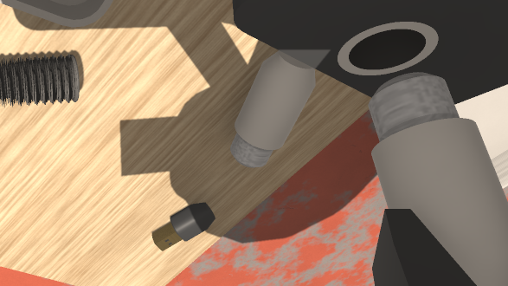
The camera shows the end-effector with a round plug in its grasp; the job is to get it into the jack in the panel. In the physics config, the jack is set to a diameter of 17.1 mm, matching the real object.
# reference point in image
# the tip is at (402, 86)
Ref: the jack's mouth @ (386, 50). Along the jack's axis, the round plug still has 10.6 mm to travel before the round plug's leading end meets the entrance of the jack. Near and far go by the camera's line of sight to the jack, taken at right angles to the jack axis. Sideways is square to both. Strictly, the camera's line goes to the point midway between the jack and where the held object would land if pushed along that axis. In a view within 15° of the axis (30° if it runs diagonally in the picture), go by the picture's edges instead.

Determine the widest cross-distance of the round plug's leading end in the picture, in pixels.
56 px

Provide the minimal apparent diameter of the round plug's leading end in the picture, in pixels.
21 px

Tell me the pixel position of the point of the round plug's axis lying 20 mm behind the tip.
(431, 166)

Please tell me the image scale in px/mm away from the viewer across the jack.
2.2

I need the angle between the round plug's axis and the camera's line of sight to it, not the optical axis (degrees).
66°

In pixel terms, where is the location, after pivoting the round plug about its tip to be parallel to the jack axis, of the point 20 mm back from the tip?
(419, 167)

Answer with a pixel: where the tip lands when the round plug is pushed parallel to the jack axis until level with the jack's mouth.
(394, 46)

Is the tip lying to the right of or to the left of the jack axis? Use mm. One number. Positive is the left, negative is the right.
-1.9

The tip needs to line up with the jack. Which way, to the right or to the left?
left

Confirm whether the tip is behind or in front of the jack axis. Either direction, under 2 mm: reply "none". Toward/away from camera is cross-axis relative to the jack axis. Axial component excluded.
none
